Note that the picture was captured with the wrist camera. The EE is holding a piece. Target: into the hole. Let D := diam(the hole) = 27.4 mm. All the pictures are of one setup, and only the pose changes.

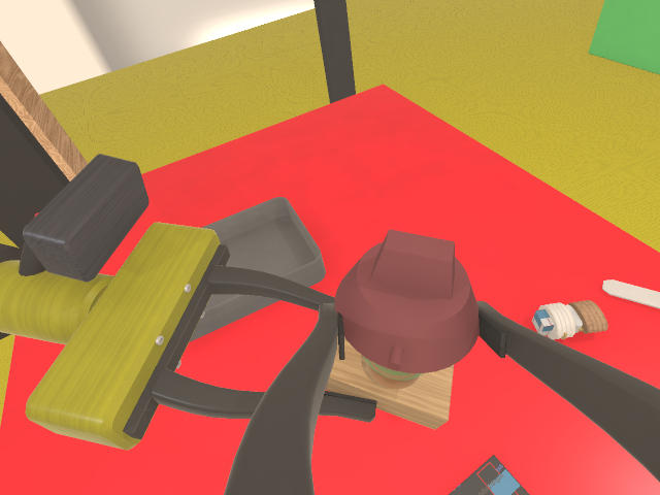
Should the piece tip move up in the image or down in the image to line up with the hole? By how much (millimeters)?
6.1 mm up
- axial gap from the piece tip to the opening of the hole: 13.2 mm

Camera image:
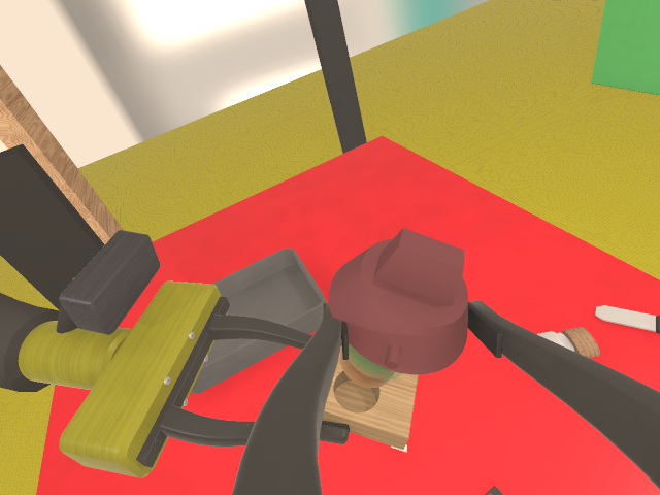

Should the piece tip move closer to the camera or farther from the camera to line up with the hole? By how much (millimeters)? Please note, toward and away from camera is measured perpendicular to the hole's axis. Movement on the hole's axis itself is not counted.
10.8 mm farther
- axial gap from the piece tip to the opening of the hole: 53.5 mm

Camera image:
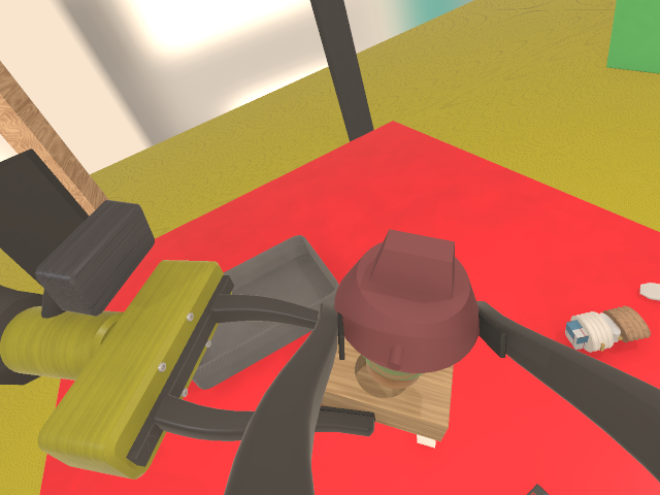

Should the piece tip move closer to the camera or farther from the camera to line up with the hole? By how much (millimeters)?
1.1 mm farther
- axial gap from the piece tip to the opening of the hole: 11.9 mm
